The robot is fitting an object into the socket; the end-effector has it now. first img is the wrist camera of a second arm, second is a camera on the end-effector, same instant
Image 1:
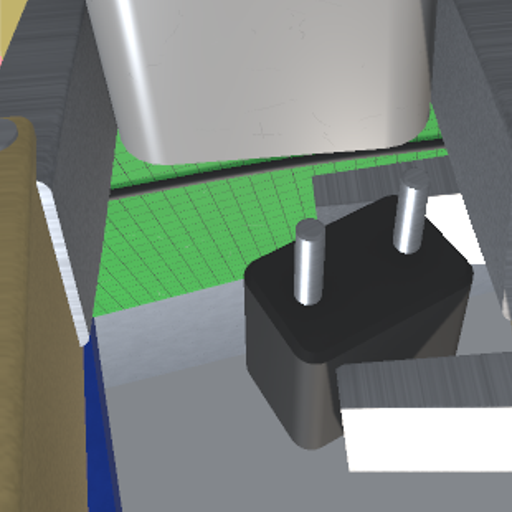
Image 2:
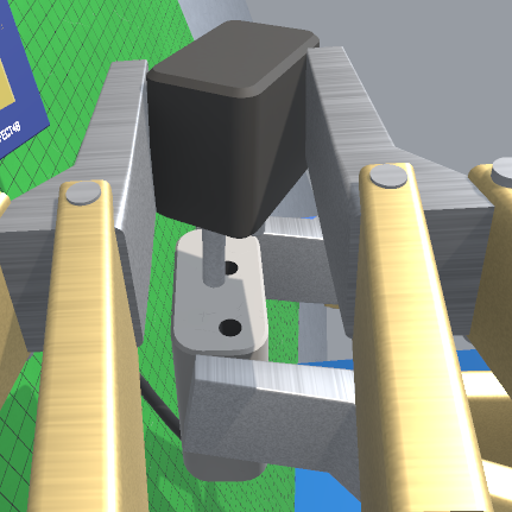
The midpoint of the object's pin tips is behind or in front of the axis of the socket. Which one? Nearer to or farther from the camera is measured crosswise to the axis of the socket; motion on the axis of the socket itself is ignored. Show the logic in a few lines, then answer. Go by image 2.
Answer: Image 2: tip at (235, 255), socket at (228, 296)
Image 1: tip at (364, 201), socket at (304, 110)
Let g be the gap along the axis, d the offset away from image 2's camera, and s the offset to the right in image 2
s ≈ 1.7 mm
In image 2 it looks 8.1 mm out along the axis: 0.72 g + 0.7 d - 0.01 s = 8.1
In image 1 it looks 8.0 mm across the axis (right is positive): -1.0 d + 0.06 s = 8.0
Solving: g = 19.0 mm, d = -7.9 mm
Answer: In front

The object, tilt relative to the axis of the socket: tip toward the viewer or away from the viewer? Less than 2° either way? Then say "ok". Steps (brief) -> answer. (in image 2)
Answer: If it were straight, the object would be seen about 49° from end-on
It's seen about 53° from end-on
Its rear end leans 53 - 49 = 4° away from the viewer, so its tip points toward the viewer
Answer: Toward

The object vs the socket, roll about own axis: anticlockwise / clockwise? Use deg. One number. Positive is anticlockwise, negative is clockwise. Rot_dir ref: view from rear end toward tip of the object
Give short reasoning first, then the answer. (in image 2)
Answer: Across its tip, its midline runs from (226, 252) to (244, 258)
Matched to the socket, that would run from (225, 255) to (245, 255)
So it's rolled about 28° clockwise
Answer: -28

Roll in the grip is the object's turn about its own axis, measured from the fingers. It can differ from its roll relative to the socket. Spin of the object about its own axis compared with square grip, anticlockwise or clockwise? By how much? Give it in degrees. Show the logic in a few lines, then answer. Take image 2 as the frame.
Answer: Across its tip, its midline runs from (226, 252) to (244, 258)
Square in the fingers, that would run from (225, 255) to (245, 255)
So it's rolled about 28° clockwise
Answer: 28° clockwise

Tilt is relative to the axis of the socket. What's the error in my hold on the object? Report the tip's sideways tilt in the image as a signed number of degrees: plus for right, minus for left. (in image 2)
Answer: -2°

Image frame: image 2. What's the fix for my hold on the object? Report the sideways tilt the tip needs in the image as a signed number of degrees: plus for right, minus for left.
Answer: 2°
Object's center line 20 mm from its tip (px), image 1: (356, 281)
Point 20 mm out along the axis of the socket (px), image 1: (309, 200)
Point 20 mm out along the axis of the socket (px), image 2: (226, 227)
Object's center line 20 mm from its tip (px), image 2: (236, 171)
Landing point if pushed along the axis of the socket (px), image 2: (237, 322)
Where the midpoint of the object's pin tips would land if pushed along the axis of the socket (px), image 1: (364, 114)

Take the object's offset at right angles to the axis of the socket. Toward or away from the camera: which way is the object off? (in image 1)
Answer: Toward the camera

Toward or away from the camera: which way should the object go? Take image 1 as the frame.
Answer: Away from the camera
